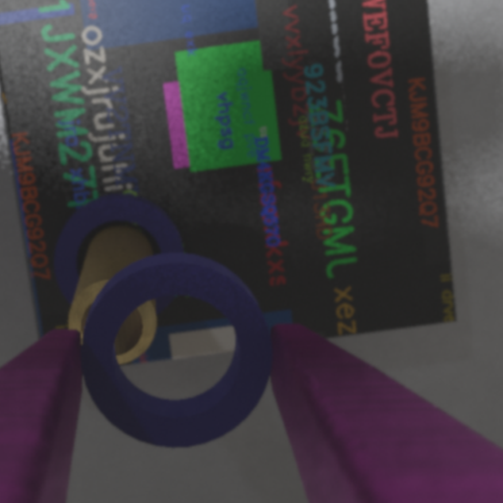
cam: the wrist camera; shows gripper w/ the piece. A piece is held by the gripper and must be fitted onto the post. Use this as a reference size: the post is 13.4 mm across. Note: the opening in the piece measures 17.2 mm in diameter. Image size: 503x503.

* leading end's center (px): (174, 341)
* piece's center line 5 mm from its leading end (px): (176, 352)
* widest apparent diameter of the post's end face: 62 px
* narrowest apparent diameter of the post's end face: 60 px
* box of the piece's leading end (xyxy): [83, 252, 265, 428]
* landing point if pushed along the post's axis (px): (173, 326)
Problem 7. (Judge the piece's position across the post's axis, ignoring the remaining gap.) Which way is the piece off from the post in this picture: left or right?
right
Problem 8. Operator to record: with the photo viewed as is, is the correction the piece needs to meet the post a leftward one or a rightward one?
Leftward
